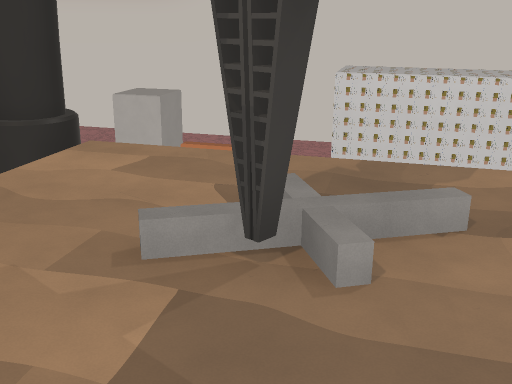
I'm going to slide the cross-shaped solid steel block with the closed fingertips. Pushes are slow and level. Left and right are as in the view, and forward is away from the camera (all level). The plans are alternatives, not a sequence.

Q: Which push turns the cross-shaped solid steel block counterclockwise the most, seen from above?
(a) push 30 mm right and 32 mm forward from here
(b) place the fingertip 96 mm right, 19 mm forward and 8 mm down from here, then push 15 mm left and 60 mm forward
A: (b)
